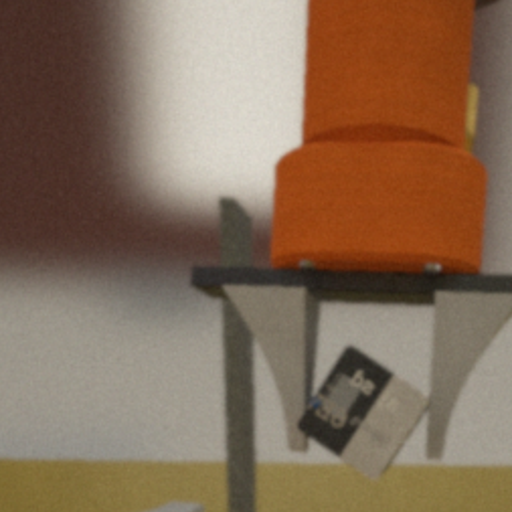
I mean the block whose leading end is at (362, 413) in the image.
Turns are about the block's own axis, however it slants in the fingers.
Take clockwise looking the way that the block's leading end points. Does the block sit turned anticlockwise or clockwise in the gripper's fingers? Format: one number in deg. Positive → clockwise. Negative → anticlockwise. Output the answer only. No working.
-31
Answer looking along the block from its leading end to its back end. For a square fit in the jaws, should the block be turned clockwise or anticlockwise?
Anticlockwise
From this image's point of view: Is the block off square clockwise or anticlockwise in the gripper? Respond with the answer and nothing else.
Clockwise
